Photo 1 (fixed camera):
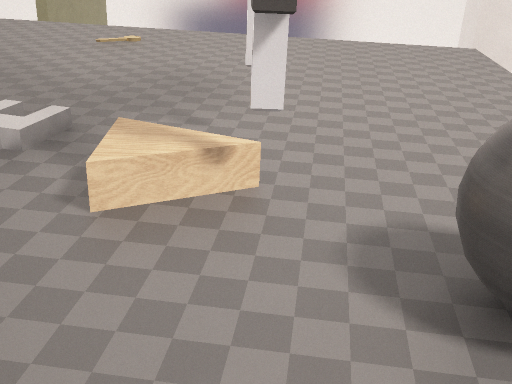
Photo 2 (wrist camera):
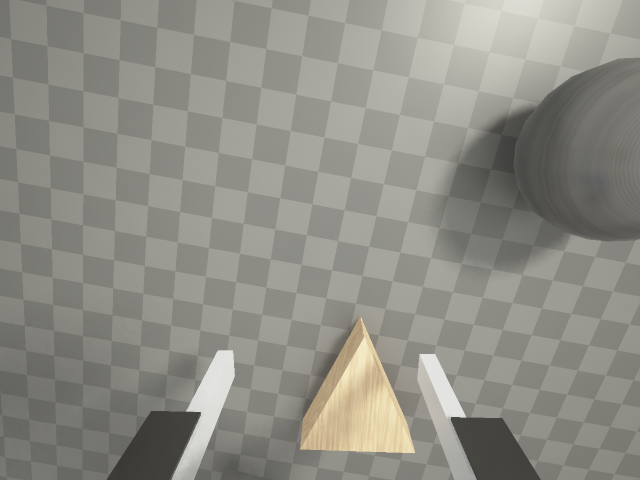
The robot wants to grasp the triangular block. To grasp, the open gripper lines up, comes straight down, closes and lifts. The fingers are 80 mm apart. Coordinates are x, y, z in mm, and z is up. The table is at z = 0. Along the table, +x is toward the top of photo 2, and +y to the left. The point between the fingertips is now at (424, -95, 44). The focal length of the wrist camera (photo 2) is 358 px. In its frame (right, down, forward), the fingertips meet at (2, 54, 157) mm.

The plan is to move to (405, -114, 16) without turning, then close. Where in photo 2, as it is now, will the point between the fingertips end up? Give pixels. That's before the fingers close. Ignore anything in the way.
(361, 364)

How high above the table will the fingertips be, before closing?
16 mm

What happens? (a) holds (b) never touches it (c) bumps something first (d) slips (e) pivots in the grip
a

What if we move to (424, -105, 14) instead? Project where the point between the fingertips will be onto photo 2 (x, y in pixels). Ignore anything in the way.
(343, 329)

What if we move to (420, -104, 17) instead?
(342, 339)

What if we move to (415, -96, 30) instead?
(327, 362)
